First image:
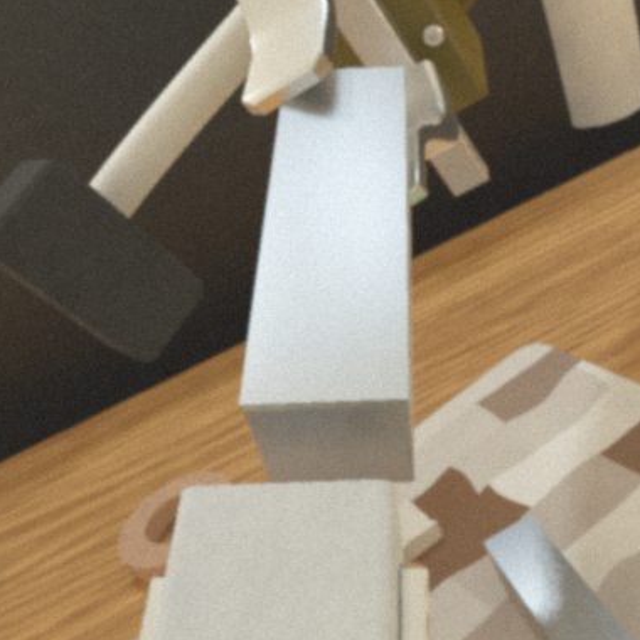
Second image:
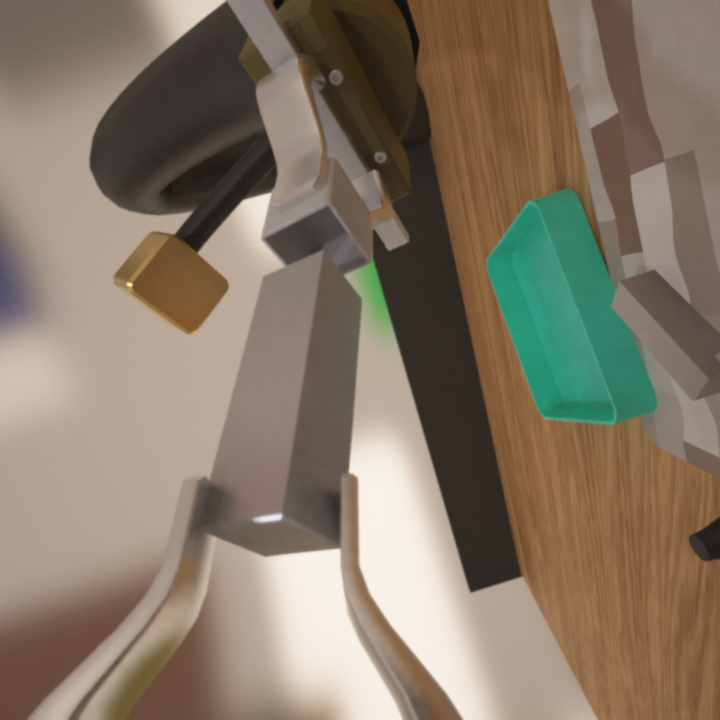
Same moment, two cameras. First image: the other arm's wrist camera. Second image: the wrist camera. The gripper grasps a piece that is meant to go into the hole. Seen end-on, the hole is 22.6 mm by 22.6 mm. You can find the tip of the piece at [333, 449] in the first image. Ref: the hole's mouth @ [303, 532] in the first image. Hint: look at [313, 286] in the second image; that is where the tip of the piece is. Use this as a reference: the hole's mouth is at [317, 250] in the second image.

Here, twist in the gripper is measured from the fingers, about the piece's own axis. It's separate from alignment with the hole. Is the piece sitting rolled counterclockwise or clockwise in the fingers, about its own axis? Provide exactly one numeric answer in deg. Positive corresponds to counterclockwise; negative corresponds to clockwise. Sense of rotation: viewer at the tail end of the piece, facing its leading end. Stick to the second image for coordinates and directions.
30

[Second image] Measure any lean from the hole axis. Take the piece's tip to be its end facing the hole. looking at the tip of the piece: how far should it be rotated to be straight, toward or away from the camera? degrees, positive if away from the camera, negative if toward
+2°

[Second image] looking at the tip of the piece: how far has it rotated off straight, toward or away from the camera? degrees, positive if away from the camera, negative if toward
-2°

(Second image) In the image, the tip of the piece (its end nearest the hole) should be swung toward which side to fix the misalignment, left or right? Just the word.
left

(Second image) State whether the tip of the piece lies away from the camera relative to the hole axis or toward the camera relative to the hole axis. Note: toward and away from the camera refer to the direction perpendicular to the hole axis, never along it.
away

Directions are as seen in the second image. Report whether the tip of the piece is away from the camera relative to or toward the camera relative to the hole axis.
away
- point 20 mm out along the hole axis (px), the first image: [313, 407]
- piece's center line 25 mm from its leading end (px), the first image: [341, 308]
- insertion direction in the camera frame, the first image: [0.03, 0.78, -0.62]
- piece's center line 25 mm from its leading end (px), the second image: [302, 353]
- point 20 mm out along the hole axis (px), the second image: [312, 296]
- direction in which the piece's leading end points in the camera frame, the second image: [0.06, -0.80, 0.60]
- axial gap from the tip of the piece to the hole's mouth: 10.8 mm
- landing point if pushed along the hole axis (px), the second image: [316, 262]
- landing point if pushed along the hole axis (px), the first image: [329, 521]

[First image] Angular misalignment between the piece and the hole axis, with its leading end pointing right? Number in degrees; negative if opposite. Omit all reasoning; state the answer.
0
